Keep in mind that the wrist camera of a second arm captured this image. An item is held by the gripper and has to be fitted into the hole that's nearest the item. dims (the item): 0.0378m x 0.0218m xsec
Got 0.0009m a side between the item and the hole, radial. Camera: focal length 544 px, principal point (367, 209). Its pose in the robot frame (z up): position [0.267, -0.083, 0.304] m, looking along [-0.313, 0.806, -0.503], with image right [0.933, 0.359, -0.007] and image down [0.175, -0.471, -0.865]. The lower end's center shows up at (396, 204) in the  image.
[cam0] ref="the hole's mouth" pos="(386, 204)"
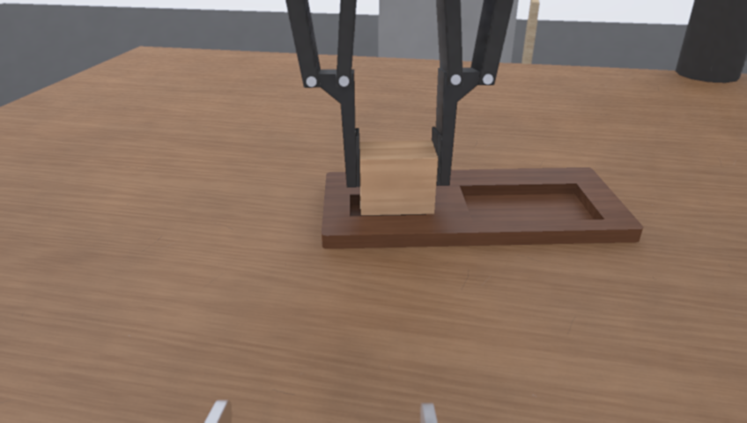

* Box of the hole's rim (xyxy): [349, 193, 426, 216]
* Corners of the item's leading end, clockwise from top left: (360, 194), (428, 193), (434, 213), (361, 215)
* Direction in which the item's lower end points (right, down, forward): [0.01, 0.86, 0.51]
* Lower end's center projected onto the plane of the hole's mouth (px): (396, 204)

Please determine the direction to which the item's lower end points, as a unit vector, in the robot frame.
[0.00, 0.00, -1.00]

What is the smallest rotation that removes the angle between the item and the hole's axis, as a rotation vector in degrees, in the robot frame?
[0, 0, 0]

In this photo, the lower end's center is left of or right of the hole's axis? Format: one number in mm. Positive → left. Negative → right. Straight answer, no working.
-5

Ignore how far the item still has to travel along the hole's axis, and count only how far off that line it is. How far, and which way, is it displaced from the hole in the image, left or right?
5 mm right

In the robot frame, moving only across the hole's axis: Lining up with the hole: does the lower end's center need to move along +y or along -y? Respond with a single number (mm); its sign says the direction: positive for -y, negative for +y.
+2

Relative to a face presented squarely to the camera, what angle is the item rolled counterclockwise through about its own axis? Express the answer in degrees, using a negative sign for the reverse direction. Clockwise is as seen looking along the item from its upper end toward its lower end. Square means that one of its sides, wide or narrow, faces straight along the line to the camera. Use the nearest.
+4.8

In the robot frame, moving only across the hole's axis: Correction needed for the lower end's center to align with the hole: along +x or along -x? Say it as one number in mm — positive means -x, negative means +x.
+5
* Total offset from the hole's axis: 5 mm
